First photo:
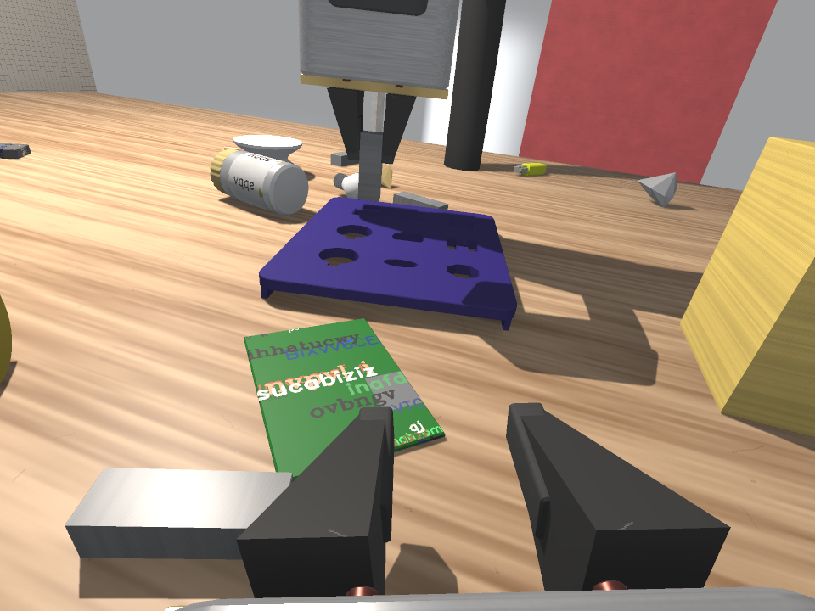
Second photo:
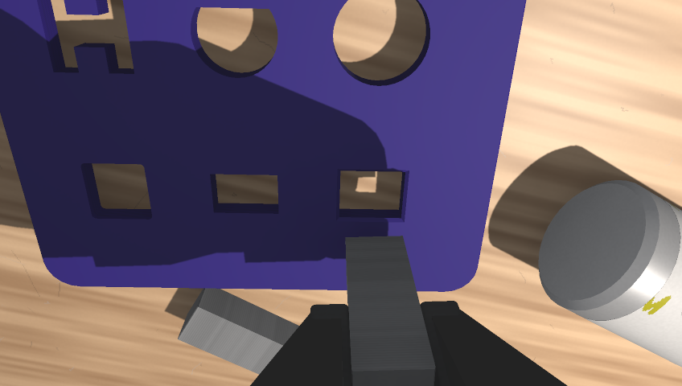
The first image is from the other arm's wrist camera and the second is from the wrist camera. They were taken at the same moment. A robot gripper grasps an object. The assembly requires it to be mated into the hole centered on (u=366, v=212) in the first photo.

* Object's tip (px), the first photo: [369, 198]
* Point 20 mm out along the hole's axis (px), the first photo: [367, 184]
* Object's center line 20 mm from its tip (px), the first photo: [370, 171]
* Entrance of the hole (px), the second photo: [371, 196]
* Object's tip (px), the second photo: [373, 255]
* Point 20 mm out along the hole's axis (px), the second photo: [377, 234]
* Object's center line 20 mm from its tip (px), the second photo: [380, 301]
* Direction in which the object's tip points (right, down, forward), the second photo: [0.00, -0.44, 0.90]
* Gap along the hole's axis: 6.1 mm
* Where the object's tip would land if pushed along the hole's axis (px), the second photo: [372, 243]
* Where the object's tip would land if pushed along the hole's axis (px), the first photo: [368, 206]
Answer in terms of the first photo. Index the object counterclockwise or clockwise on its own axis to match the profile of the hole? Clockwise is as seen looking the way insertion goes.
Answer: Clockwise
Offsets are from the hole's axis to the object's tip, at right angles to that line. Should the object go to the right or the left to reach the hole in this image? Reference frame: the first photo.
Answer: The left
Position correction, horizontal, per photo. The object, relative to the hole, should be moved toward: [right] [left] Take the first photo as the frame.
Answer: Left
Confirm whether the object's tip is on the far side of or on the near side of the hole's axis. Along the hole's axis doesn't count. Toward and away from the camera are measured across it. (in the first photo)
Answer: Far side
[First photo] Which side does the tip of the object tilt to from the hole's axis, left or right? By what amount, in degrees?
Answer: 0.0°
